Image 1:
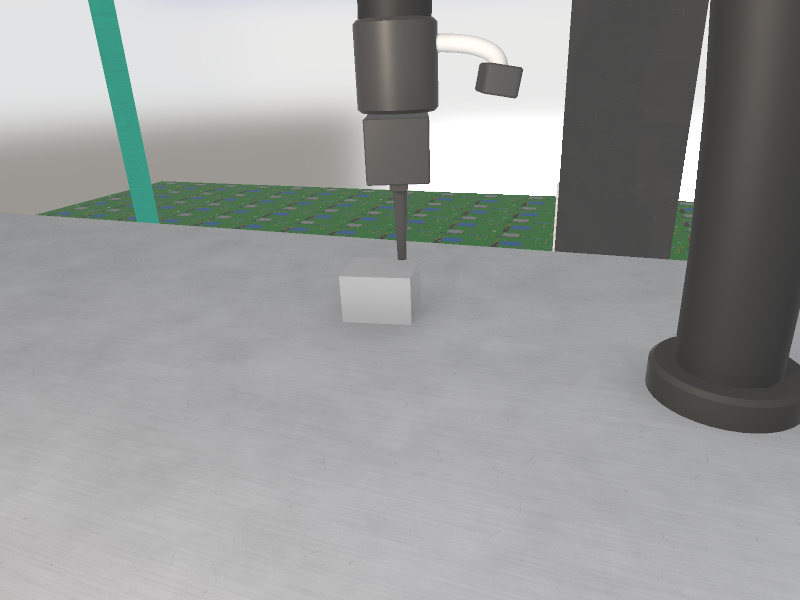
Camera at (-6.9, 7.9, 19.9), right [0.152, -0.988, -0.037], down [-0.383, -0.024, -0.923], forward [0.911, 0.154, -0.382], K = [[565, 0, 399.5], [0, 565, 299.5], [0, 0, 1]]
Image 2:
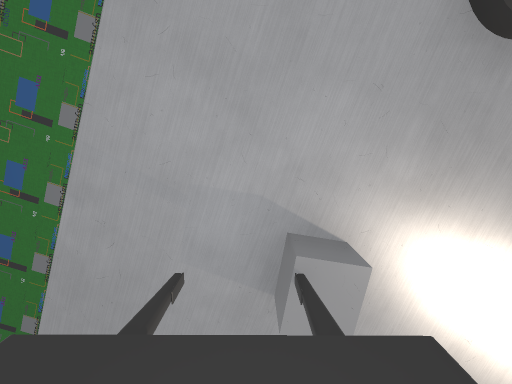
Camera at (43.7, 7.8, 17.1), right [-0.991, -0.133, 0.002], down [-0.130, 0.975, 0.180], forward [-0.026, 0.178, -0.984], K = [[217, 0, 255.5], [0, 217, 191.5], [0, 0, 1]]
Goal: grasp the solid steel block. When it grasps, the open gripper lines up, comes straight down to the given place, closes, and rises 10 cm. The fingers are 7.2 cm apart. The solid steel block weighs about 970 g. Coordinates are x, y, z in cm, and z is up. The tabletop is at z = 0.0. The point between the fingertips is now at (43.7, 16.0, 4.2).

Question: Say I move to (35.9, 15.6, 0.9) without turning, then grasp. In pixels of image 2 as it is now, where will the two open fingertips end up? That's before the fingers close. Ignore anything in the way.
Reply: (293, 261) and (382, 262)

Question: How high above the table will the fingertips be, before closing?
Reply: 0.9 cm

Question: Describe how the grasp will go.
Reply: A finger hits the solid steel block on the way in.

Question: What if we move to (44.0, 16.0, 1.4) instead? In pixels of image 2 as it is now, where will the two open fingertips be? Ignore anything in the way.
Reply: (191, 257) and (284, 257)

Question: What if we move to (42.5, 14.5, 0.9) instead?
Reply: (213, 239) and (304, 239)
